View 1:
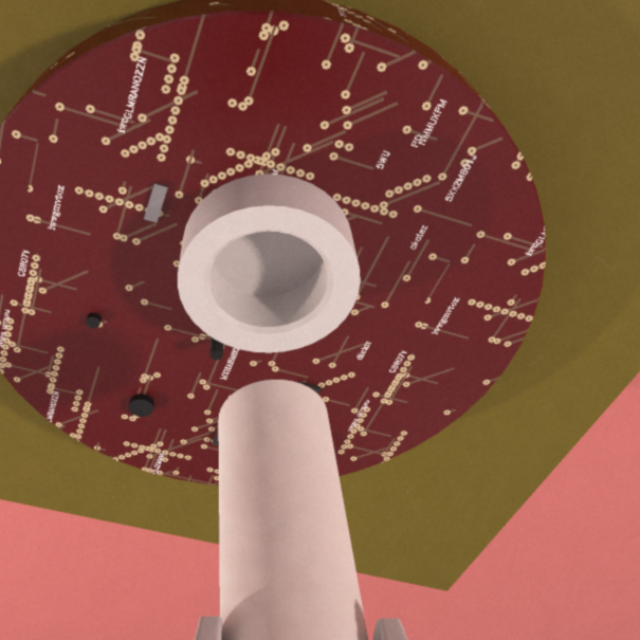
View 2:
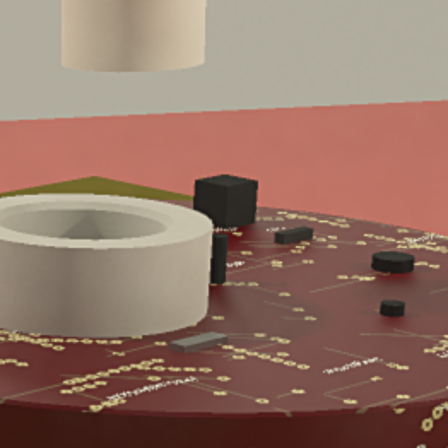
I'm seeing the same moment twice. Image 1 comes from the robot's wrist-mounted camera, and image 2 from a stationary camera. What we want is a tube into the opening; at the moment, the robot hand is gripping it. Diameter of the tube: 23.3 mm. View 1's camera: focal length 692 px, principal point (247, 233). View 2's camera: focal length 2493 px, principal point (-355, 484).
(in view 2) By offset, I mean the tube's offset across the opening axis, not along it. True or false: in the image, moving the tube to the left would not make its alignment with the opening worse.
True
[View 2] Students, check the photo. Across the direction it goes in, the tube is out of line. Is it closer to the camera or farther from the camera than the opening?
Farther
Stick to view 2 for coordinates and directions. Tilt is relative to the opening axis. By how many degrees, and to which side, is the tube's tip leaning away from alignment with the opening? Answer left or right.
2.4 degrees, right
